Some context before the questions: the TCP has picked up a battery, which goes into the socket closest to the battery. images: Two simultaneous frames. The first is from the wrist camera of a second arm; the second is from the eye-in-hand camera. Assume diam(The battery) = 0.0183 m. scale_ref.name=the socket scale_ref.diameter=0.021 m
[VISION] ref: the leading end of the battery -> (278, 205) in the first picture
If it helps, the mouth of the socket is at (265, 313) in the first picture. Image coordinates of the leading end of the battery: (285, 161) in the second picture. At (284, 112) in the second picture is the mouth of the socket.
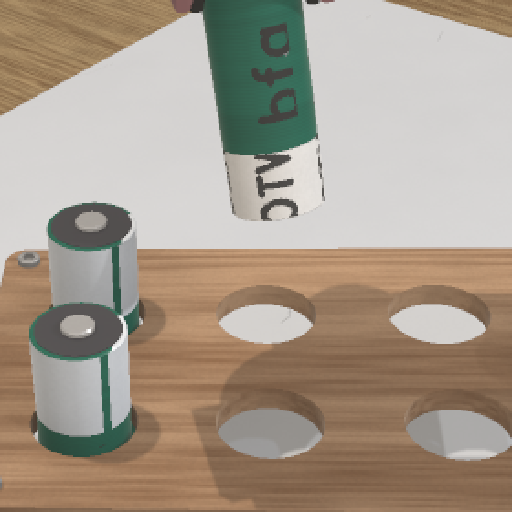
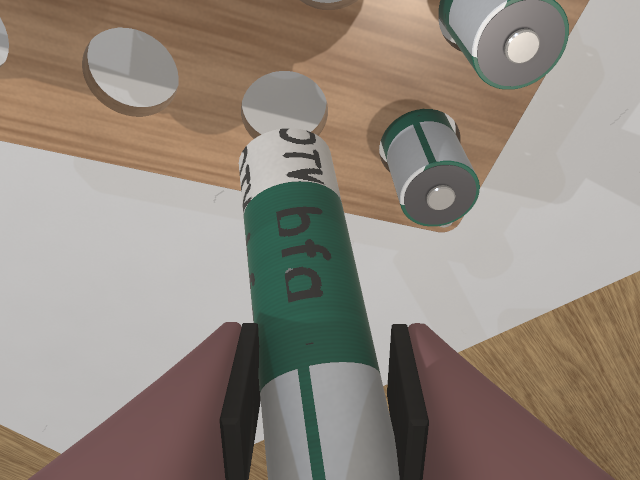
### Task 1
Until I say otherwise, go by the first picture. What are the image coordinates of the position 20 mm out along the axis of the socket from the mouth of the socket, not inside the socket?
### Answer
(268, 232)
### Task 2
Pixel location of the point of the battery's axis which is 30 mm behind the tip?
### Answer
(258, 53)
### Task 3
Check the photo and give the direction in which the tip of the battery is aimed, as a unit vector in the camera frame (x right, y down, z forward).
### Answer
[0.19, 0.88, 0.44]
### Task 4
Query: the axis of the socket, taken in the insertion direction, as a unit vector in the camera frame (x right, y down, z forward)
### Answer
[0.05, 0.76, 0.65]
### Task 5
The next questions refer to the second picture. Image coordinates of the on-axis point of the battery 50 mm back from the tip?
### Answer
(324, 408)
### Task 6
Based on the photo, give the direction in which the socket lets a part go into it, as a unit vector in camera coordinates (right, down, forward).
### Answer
[-0.07, -0.64, 0.77]
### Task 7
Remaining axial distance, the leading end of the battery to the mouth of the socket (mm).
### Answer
28.6 mm
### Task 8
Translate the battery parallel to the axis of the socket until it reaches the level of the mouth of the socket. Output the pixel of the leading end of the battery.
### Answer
(282, 97)
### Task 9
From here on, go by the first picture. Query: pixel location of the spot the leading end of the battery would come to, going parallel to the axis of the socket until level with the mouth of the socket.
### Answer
(273, 324)
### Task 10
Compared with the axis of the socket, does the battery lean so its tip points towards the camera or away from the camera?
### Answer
Towards
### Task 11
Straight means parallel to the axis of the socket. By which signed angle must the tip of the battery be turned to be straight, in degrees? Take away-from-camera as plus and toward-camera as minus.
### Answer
+12.3°
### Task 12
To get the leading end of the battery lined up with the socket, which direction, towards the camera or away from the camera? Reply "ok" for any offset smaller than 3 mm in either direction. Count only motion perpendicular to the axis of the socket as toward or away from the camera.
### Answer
Away
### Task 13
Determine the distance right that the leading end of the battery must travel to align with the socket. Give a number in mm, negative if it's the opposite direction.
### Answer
-1.8
